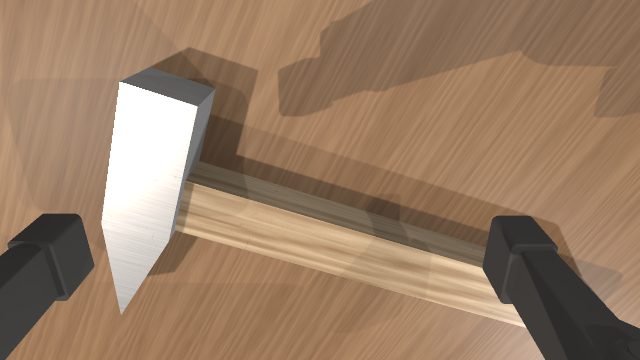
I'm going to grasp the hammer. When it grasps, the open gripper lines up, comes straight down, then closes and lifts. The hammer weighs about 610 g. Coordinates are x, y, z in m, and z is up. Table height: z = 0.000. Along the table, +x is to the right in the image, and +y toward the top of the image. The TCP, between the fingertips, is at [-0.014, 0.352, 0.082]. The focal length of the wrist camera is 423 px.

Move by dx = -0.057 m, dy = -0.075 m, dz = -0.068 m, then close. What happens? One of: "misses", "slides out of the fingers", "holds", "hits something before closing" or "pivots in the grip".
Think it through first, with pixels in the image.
Open fingertips: [78, 290] and [297, 292]
Their height above the table: 0.014 m
Way in: clear.
The fingers overlap it by 0.015 m from their tips.
Width at the pads: 0.006 m
Once gripped, the pads press on it about 15° from head-on.
Weight: about 610 g
Center of mass: [183, 190], 0.061 m horizontally from the middle of where it's gripped
That's more twist than the pads can resist.
Answer: pivots in the grip

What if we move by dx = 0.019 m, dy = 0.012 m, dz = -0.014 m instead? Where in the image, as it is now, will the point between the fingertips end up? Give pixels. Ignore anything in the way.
[354, 182]

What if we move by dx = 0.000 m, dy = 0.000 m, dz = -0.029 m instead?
[293, 194]

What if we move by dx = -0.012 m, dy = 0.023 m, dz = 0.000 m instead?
[236, 164]
